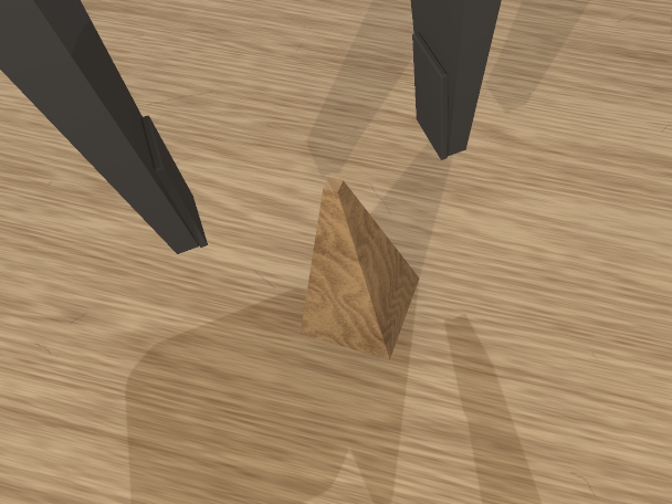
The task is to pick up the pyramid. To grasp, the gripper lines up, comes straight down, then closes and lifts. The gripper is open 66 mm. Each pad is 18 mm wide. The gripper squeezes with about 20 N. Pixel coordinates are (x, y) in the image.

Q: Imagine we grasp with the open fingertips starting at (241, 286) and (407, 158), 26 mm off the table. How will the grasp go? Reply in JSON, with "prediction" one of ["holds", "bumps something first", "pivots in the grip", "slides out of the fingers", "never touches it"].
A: {"prediction": "slides out of the fingers"}
